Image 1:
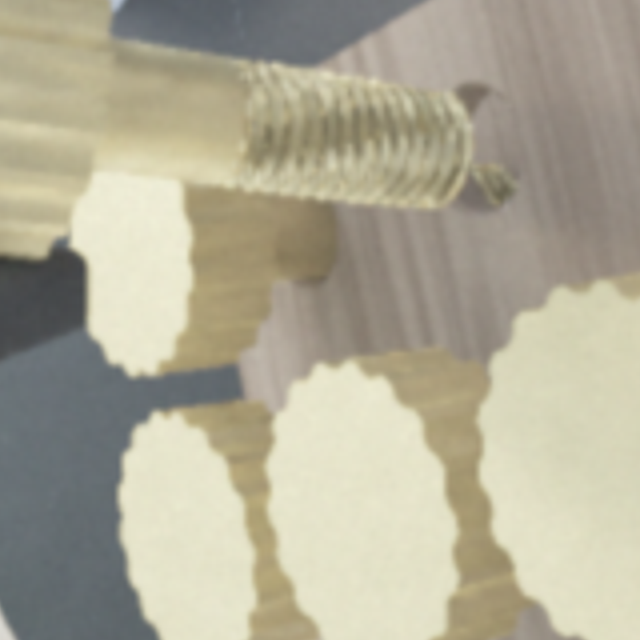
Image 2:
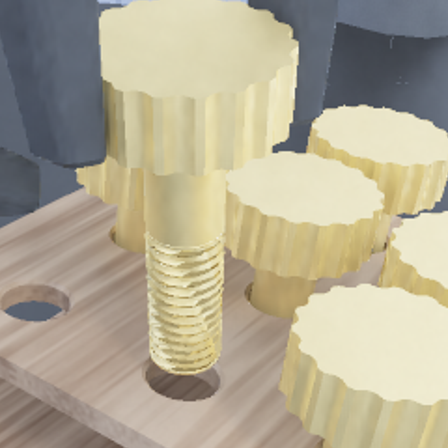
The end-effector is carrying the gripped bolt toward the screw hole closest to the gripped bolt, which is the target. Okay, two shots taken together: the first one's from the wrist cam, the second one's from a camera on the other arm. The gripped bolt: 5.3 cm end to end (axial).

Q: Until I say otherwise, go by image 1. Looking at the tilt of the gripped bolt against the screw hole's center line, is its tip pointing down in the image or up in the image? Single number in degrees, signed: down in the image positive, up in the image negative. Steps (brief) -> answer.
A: Tip at [438, 151]
30 mm back along its center line: [171, 114]
If it were straight, that would be at [174, 170]
The difference has a component of 55.8 px up in the image
At about 11.29 px/mm, that's 55.8 / 11.29 = 4.9 mm
Its back end leans asin(4.9 / 30) = 9° that way, so its tip points down in the image
Answer: 9
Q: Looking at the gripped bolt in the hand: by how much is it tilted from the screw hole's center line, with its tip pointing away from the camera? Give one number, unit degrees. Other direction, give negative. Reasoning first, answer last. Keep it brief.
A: If it were straight, the gripped bolt would be seen about 51° from end-on
It's seen about 53° from end-on
Its back end leans 53 - 51 = 2° farther from the camera, so its tip points closer to the camera
Answer: -2
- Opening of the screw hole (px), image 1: [475, 151]
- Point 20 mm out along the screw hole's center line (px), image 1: [312, 163]
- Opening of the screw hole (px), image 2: [183, 374]
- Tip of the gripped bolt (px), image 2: [185, 352]
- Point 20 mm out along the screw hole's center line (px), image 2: [197, 272]
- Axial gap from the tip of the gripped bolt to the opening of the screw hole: 4.8 mm
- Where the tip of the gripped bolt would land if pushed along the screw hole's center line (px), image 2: [182, 375]
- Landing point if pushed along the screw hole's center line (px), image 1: [475, 148]
